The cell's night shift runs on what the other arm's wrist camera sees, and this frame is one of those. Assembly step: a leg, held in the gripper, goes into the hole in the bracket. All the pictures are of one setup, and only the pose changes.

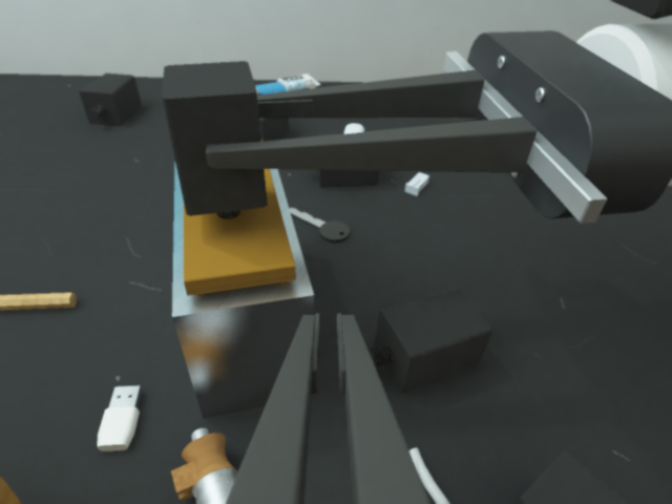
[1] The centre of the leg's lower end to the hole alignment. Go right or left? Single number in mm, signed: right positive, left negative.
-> 0.2
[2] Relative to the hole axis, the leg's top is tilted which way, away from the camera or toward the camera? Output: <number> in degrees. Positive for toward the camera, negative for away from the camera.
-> -0.4
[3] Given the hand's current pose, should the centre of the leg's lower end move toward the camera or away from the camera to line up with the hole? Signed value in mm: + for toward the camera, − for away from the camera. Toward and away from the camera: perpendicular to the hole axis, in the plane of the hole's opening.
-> 0.0
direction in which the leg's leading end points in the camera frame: [-0.02, 0.75, 0.66]
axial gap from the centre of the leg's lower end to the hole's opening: 0.2 mm

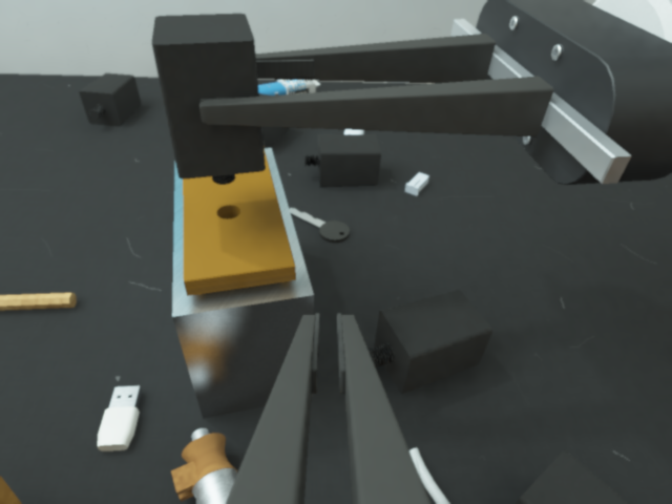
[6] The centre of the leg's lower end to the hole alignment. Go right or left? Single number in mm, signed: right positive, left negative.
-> 0.0
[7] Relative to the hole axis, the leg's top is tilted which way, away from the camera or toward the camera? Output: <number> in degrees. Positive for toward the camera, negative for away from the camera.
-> 0.0
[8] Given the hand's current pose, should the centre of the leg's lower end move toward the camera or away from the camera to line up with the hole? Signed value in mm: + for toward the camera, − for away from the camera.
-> 0.0
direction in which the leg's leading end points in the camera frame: [-0.03, 0.75, 0.66]
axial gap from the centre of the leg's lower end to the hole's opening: 17.2 mm

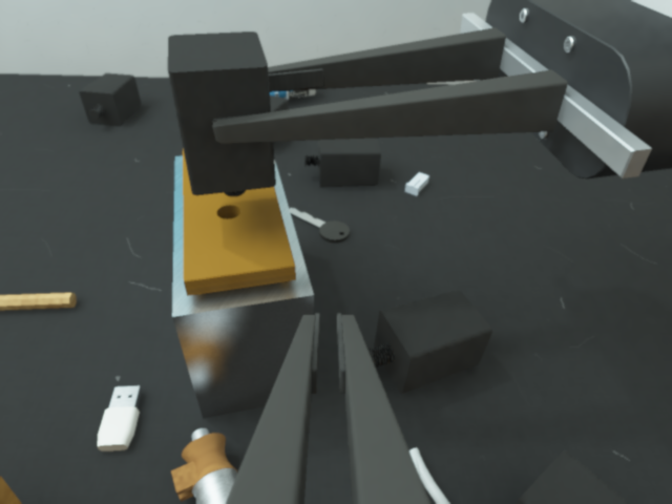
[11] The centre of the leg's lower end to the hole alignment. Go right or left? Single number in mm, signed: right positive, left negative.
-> -3.7
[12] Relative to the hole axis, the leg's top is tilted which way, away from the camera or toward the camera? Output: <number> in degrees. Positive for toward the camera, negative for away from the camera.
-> 3.2
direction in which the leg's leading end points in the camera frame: [-0.04, 0.71, 0.70]
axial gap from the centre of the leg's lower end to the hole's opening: 11.1 mm

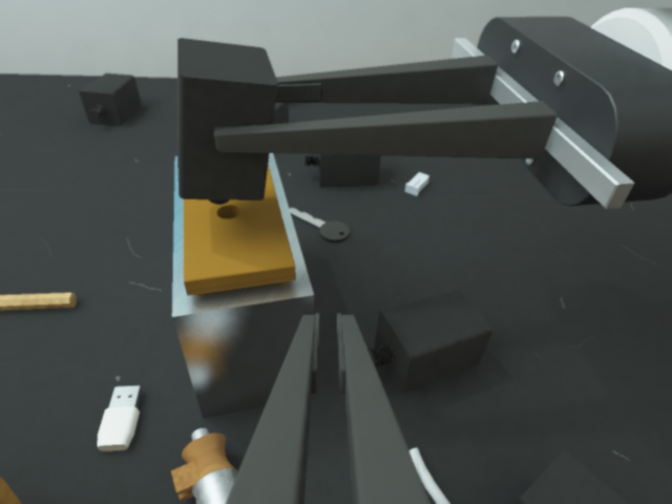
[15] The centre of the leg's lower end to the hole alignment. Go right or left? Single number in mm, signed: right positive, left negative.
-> 3.5
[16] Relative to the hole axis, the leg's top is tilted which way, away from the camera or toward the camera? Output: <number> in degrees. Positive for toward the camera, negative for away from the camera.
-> 3.8
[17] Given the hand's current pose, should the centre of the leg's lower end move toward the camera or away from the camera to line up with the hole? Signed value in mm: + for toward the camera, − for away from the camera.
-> -1.3
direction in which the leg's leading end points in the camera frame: [-0.21, 0.72, 0.67]
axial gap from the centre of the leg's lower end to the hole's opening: 8.8 mm

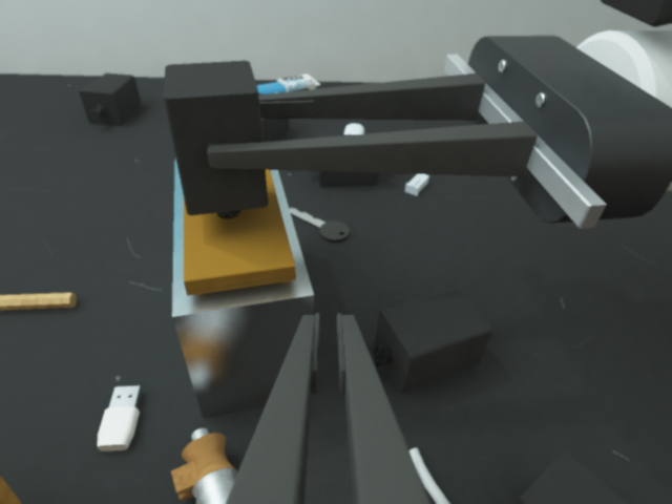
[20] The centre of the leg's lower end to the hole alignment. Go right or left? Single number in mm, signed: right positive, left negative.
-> -0.2
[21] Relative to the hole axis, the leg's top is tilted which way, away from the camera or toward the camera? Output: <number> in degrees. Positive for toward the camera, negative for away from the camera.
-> 0.0
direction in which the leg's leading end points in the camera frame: [-0.03, 0.75, 0.66]
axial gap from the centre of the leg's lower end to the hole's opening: 0.4 mm

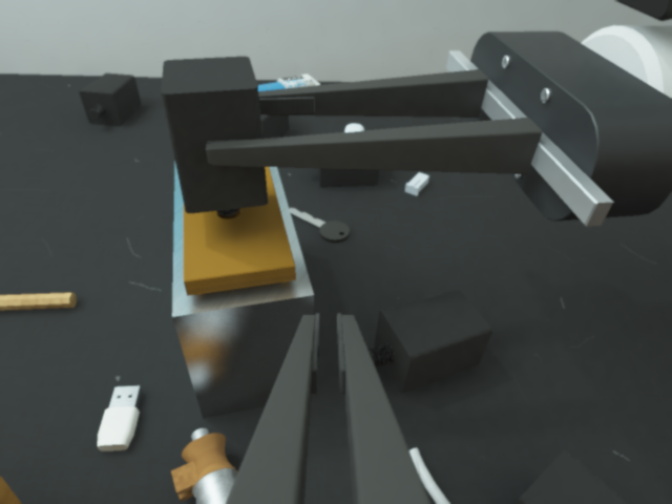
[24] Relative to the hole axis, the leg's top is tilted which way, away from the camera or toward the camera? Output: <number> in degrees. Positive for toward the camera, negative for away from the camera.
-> 0.0
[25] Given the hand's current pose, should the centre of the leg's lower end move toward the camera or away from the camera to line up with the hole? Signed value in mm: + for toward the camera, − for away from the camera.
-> -1.9
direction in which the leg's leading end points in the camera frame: [-0.03, 0.75, 0.66]
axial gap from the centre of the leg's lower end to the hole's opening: 2.7 mm

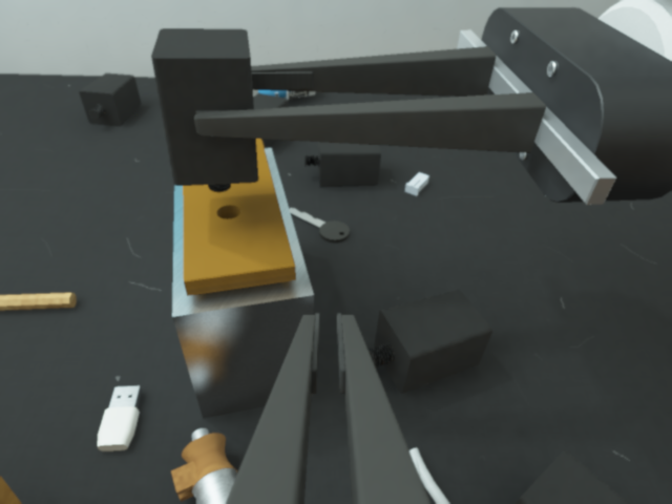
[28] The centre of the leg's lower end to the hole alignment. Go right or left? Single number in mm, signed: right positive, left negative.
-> 2.2
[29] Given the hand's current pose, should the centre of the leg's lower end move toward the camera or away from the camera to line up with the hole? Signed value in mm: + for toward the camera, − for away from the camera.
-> 3.1
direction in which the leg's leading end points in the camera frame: [-0.06, 0.75, 0.66]
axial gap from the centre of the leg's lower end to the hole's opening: 11.6 mm

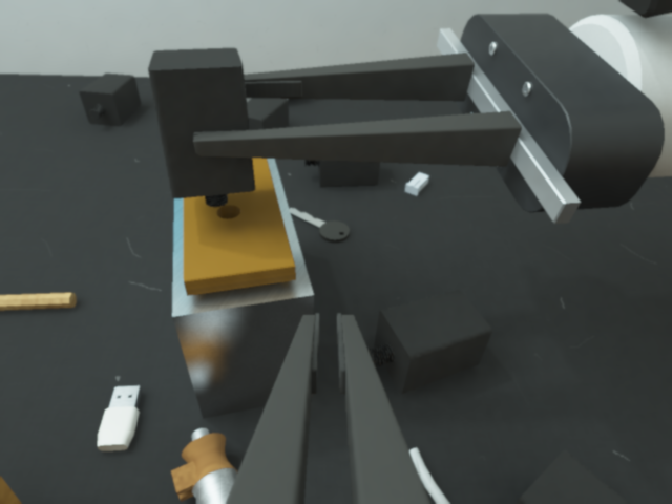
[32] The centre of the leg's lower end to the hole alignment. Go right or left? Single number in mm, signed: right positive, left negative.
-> 4.4
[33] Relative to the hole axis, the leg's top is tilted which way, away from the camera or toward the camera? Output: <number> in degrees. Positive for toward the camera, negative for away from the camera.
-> -6.8
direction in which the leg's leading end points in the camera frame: [-0.01, 0.82, 0.57]
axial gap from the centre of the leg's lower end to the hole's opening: 5.2 mm
